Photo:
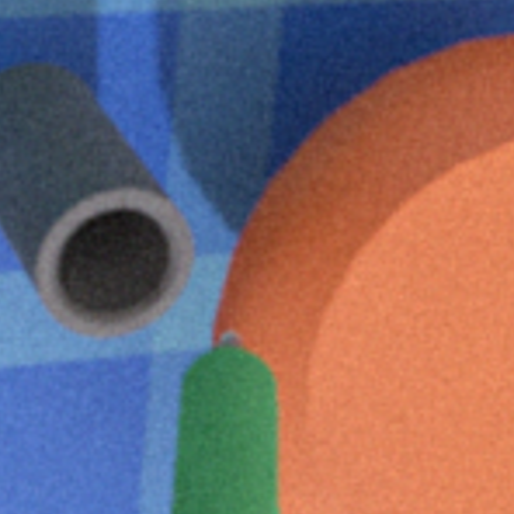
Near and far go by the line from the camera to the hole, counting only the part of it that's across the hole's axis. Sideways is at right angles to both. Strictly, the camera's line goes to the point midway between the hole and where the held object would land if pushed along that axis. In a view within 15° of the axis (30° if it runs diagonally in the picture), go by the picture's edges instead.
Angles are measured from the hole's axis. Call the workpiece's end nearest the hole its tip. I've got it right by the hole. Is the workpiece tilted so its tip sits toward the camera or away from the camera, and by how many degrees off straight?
Tip away from the camera, 17°

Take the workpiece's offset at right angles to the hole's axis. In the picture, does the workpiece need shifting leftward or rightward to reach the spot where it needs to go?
It needs shifting leftward.

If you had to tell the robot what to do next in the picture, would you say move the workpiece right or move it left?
I'd say move it left.

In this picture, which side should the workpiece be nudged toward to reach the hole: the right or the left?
It should be nudged toward the left.

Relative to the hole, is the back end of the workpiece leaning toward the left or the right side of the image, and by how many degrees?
Toward the left side, 14 degrees

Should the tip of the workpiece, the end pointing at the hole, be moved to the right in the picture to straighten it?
No

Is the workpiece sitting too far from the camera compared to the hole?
No

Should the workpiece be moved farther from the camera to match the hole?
Yes

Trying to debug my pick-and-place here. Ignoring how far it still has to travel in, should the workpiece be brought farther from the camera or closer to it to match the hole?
Farther
